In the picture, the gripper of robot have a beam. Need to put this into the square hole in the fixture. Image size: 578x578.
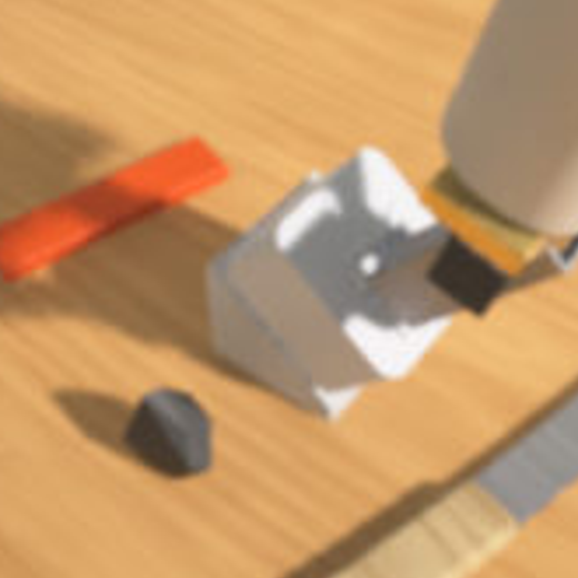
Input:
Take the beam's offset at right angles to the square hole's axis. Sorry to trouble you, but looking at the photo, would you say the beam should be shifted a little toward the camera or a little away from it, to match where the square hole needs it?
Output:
away

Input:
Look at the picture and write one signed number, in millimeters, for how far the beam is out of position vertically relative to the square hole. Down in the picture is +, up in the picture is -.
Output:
+4 mm
